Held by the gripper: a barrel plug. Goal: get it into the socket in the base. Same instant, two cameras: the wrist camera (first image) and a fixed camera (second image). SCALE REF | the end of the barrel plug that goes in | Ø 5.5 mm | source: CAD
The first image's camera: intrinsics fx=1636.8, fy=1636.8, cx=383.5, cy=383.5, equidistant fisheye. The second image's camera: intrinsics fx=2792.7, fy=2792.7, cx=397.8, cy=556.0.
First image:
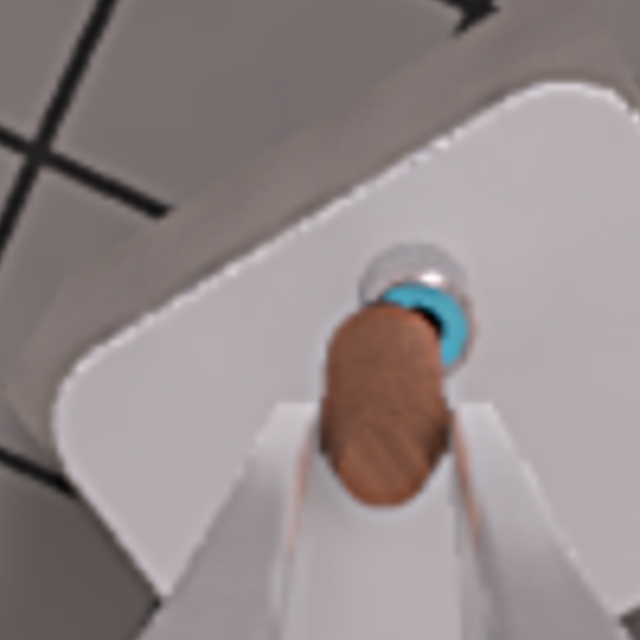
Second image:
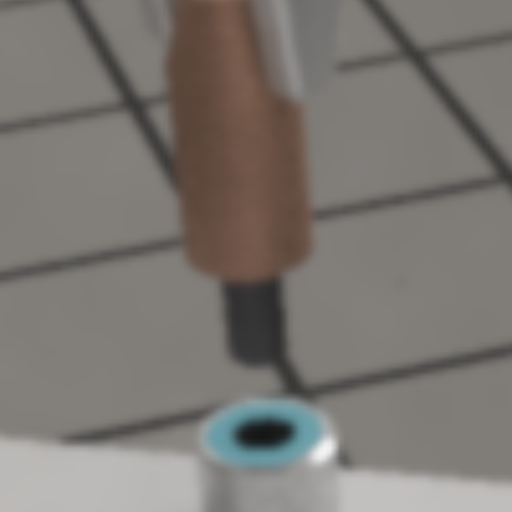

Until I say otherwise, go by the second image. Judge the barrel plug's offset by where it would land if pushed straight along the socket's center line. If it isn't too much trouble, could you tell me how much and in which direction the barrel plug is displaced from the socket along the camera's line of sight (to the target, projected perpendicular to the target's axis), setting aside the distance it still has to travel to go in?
4.6 mm away from the camera

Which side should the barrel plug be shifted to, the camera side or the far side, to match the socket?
The camera side, 4.6 mm.

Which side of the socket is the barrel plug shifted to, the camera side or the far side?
The far side, 4.6 mm.
